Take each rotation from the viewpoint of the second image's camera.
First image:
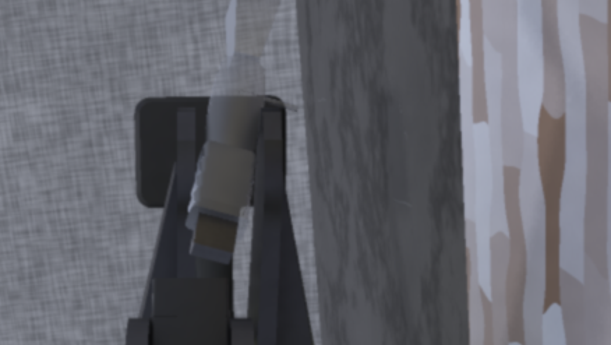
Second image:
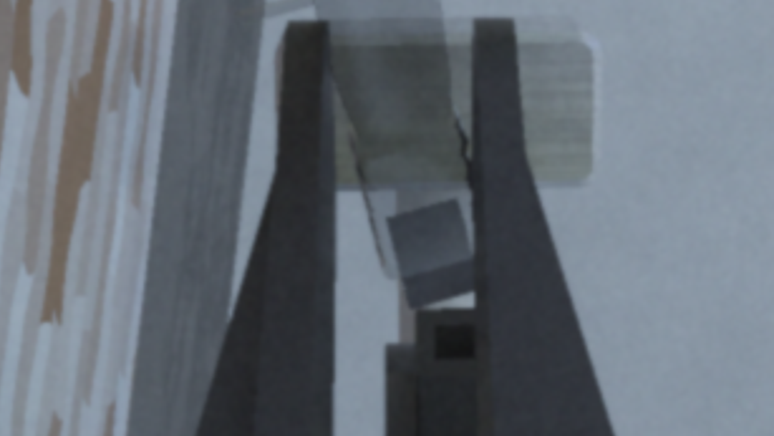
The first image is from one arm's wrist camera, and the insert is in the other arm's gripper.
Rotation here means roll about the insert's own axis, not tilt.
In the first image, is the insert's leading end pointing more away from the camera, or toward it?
toward

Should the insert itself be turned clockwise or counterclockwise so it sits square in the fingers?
clockwise
